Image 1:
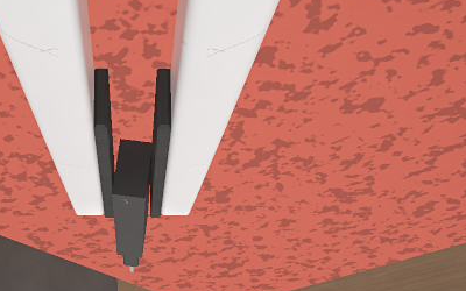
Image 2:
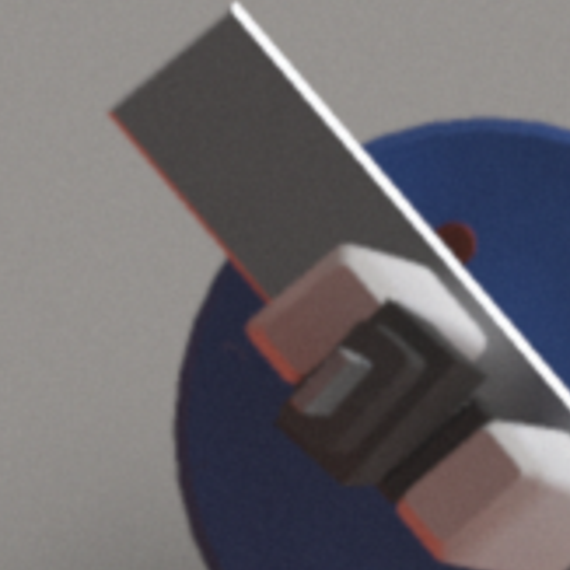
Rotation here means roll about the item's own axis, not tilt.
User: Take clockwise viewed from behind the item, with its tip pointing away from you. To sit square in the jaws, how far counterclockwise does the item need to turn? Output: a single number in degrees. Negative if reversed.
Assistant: +7
